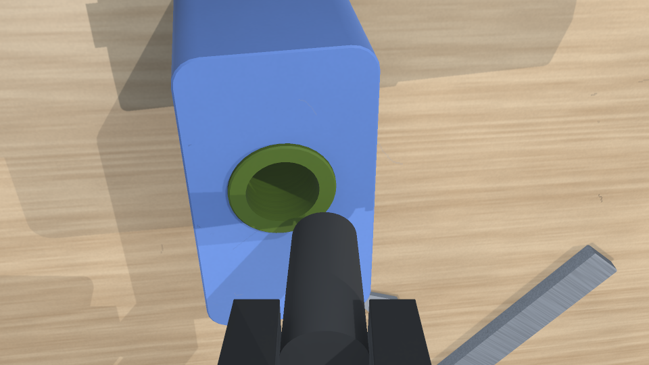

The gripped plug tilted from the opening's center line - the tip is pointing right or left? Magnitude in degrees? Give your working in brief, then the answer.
Tip at (324, 237)
30 mm back along its center line: (324, 345)
If it were straight, that would be at (350, 345)
The difference has a component of 25.8 px left
At about 5.52 px/mm, that's 25.8 / 5.52 = 4.7 mm
Its rear end leans asin(4.7 / 30) = 9° that way, so its tip points right
=> Right, 9°
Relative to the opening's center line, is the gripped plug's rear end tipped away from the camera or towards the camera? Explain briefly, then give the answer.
Tip at (324, 237)
30 mm back along its center line: (324, 345)
If it were straight, that would be at (350, 345)
The difference has a component of 4.1 px towards the camera
At about 3.57 px/mm, that's 4.1 / 3.57 = 1.1 mm
Its rear end leans asin(1.1 / 30) = 2° that way, so its tip points away from the camera
=> Towards
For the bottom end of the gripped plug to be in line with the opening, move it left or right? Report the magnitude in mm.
Left, 6.7 mm
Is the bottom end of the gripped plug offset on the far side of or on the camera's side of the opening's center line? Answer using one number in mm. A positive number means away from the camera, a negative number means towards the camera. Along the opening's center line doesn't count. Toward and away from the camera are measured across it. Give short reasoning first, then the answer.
Tip at (324, 237), opening at (282, 192)
Gap along the axis ≈ 7.3 mm
Pushed straight in, it lands at (319, 216)
Its miss has a component of 30.7 px away from the camera
Scale that way ≈ 3.53 px/mm
Offset = 30.7 / 3.53 = 8.7 mm
=> +8.7
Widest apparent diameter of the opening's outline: 74 px
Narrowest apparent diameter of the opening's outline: 58 px
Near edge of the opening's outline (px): (276, 163)
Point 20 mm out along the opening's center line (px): (294, 254)
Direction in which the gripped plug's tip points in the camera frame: [0.00, -0.59, 0.81]
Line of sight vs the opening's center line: 38°
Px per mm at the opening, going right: 4.6
